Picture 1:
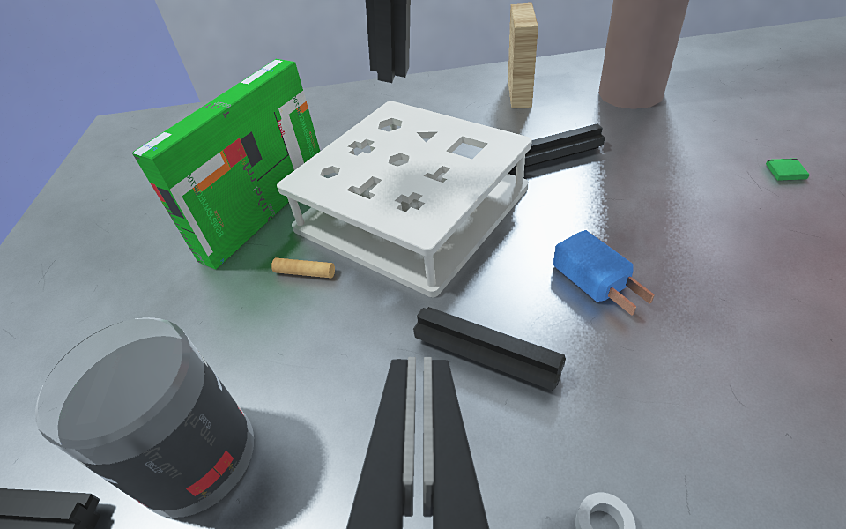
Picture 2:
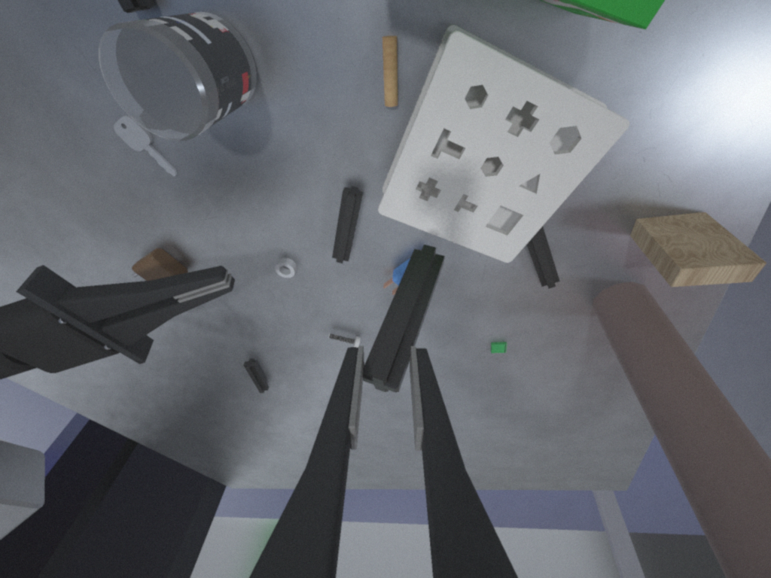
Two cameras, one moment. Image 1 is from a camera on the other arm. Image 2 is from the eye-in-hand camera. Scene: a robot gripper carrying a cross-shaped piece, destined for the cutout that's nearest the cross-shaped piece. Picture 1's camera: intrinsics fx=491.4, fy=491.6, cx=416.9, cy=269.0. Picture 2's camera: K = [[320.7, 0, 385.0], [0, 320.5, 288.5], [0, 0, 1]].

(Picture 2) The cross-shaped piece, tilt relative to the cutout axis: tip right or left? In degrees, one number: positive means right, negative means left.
17

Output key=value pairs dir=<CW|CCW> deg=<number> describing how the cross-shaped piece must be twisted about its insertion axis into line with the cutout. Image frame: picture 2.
dir=CW deg=21

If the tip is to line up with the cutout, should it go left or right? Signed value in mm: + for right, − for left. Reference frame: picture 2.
-0.4

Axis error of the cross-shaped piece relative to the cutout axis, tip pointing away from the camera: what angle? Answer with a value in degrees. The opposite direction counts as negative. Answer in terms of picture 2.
-10
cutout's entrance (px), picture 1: [409, 201]
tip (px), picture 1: [389, 70]
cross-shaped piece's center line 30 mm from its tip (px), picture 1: [388, 10]
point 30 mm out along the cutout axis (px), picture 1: [403, 156]
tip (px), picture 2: [429, 254]
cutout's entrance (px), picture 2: [428, 189]
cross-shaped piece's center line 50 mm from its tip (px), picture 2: [398, 335]
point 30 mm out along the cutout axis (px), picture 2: [428, 211]
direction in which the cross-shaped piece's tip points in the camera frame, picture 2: [0.35, -0.78, 0.52]
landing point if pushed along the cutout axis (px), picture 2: [428, 188]
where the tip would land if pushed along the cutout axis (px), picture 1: [408, 201]
